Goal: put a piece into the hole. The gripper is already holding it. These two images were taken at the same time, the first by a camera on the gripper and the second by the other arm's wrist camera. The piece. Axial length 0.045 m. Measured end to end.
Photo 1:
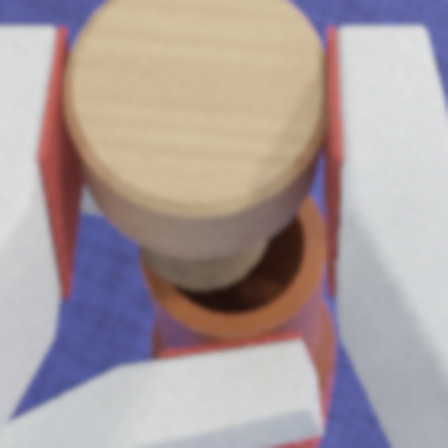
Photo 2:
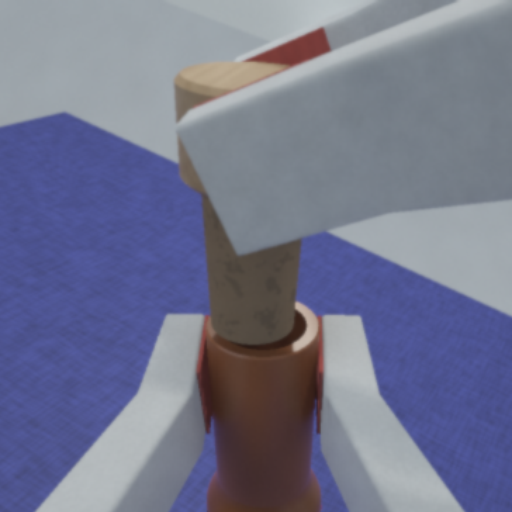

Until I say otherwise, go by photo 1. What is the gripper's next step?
Swing the piece's rear end 2° left, pivoting on its tip. Shift the piece 3 mm right and 2 mm to the near side. Then slide it straight in.
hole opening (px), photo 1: (232, 243)
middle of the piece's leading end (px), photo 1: (202, 225)
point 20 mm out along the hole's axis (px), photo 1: (227, 190)
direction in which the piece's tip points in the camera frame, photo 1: [-0.07, 0.34, 0.94]
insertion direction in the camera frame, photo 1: [-0.03, 0.36, 0.93]
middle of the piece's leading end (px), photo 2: (252, 321)
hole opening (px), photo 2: (263, 323)
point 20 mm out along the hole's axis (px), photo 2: (262, 234)
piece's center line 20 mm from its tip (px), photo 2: (253, 226)
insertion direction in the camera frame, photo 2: [-0.04, 0.77, 0.63]
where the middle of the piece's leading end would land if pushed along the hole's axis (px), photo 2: (252, 333)
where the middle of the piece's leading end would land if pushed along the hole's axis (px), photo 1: (203, 232)

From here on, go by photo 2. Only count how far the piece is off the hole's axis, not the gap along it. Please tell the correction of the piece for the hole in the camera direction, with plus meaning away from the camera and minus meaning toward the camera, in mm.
+3 mm

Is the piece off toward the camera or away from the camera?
toward the camera

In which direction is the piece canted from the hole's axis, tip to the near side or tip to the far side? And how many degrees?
2° to the near side

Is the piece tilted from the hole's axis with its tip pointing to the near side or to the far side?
near side
